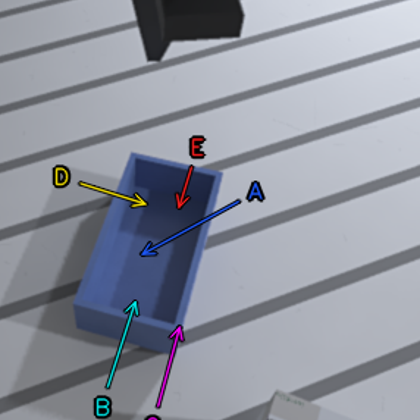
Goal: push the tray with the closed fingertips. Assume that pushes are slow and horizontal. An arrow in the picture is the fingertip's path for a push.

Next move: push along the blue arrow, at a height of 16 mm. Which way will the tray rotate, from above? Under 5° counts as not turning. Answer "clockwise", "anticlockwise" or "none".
anticlockwise
